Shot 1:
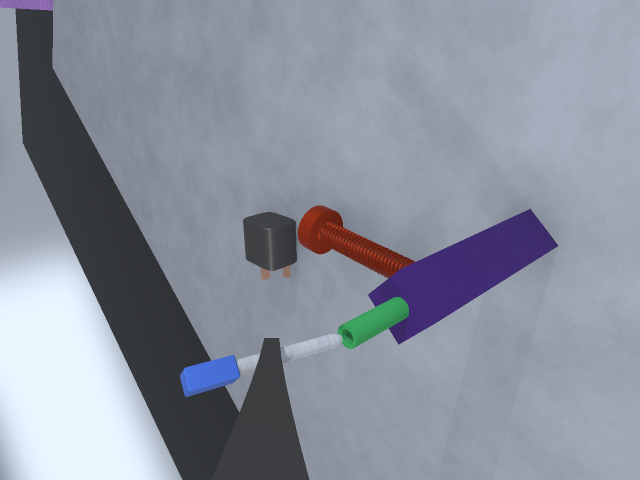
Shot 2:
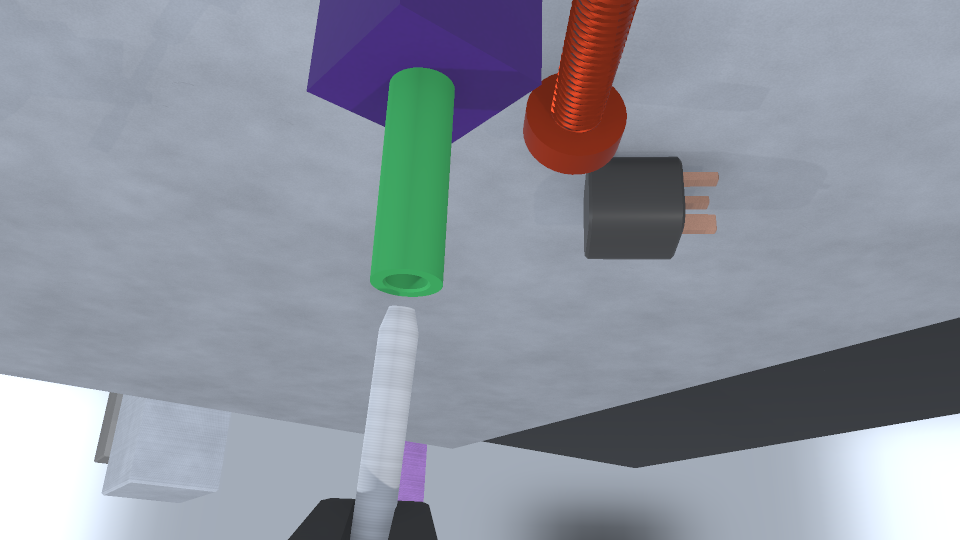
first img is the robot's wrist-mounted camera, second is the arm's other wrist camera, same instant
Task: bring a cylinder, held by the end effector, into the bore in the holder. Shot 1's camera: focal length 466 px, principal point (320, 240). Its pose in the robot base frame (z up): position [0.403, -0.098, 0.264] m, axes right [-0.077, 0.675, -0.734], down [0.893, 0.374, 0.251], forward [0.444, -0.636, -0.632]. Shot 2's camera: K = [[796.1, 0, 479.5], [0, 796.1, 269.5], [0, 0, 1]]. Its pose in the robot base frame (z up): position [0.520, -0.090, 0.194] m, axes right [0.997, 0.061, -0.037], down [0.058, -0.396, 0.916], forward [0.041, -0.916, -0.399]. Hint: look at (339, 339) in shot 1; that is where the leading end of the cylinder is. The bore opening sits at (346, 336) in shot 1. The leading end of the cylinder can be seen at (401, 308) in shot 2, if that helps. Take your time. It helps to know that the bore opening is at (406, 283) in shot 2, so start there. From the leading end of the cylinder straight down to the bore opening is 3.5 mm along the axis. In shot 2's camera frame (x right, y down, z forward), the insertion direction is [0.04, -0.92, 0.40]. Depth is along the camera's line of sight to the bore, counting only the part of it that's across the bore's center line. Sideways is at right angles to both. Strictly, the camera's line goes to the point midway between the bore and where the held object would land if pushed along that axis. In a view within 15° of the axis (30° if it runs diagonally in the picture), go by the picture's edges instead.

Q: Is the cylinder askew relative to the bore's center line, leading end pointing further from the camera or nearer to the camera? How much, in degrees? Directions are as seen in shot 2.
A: nearer, 11 degrees

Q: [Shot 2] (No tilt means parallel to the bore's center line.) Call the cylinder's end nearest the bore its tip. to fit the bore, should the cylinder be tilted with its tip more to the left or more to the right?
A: left

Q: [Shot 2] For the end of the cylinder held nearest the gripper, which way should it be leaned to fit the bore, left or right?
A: right

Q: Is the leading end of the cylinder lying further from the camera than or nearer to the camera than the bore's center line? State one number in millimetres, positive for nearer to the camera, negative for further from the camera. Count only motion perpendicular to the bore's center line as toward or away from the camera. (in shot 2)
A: -0.5
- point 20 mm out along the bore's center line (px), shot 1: (307, 358)
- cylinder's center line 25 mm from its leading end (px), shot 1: (281, 355)
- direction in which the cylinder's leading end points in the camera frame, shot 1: [0.84, -0.12, 0.52]
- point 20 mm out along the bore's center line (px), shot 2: (394, 428)
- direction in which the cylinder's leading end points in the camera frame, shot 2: [0.11, -0.97, 0.22]
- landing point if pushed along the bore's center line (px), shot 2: (403, 284)
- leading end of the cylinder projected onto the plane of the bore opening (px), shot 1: (346, 335)
